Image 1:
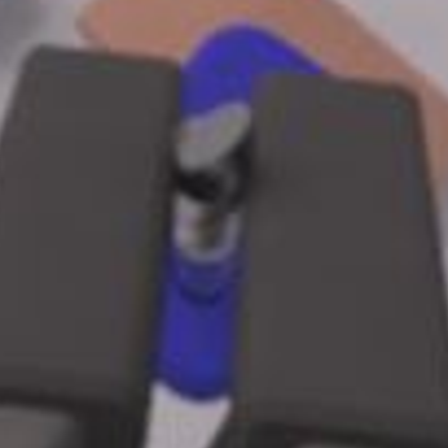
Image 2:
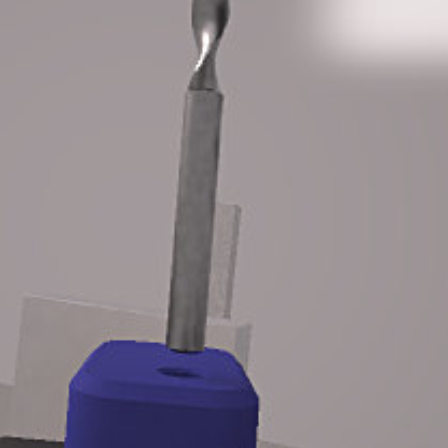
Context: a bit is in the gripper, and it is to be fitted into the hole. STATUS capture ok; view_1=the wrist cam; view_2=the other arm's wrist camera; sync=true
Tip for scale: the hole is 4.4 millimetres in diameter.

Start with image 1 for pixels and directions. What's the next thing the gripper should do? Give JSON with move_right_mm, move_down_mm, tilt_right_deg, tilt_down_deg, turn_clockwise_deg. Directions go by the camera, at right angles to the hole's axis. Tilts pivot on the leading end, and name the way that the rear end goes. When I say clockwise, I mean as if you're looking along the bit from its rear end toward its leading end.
{"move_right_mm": 0.0, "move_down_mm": 0.0, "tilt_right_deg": 0, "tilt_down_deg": 0, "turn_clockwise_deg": 0}
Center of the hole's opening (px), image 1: (202, 273)
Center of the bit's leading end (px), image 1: (202, 270)
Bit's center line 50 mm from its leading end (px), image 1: (212, 161)
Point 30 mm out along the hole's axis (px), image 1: (207, 222)
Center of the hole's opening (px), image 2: (183, 372)
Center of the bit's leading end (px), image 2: (184, 351)
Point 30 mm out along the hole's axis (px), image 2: (206, 68)
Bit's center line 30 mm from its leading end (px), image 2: (207, 47)
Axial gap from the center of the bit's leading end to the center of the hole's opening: 2.1 mm
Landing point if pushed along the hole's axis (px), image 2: (183, 372)
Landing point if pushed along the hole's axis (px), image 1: (202, 273)
